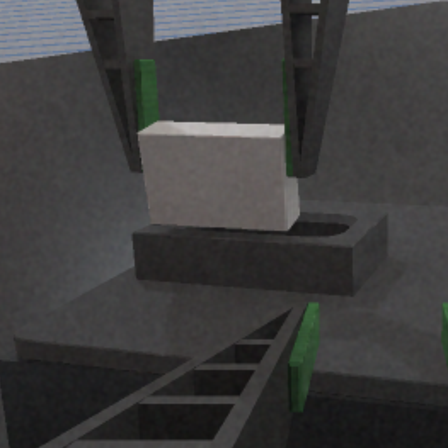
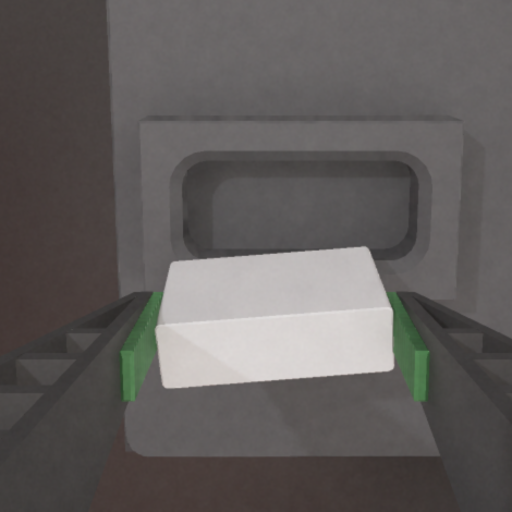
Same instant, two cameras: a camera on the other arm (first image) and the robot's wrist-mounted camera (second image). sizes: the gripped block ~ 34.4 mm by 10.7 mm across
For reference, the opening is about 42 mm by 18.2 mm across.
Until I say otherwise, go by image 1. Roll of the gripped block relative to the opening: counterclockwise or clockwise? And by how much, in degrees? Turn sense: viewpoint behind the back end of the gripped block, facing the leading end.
counterclockwise, 4.2 degrees
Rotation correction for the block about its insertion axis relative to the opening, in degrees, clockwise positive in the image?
+4.2
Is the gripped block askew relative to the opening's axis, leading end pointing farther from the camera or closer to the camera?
farther
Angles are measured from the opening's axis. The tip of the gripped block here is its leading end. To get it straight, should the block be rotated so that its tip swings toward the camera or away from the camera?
Toward the camera
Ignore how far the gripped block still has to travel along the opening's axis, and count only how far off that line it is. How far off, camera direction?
8.1 mm too close to the camera.
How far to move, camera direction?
8.1 mm away from the camera.
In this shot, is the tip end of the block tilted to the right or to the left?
It's tilted to the right.
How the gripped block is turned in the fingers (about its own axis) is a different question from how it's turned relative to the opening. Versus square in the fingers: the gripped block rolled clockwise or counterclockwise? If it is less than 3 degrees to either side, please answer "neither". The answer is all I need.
counterclockwise
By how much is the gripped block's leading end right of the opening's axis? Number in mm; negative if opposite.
-9.5
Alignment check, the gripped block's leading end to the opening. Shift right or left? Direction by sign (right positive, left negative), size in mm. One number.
+9.5
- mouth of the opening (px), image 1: (265, 221)
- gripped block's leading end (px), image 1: (225, 219)
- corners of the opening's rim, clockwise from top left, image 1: (172, 226), (207, 209), (354, 216), (332, 235)
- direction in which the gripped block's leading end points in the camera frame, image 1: [0.02, 0.93, 0.37]
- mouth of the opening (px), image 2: (300, 213)
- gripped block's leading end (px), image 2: (271, 281)
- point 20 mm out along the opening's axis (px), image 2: (306, 242)
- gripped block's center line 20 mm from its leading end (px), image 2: (275, 339)
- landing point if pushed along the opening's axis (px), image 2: (271, 276)
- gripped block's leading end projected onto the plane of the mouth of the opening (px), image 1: (226, 232)
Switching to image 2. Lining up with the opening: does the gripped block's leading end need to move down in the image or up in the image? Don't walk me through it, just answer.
up
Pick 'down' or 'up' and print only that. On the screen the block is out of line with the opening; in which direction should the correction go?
up
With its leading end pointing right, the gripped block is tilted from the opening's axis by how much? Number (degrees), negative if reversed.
-1.5
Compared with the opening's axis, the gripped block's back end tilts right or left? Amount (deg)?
right, 1.5 degrees
